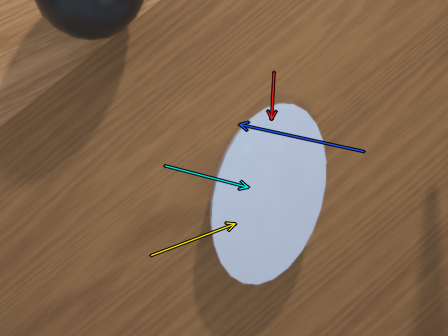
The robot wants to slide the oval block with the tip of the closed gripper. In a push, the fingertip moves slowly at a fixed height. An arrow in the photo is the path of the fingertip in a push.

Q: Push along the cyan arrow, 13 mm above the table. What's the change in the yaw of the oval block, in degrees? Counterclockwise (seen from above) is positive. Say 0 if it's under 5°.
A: 0
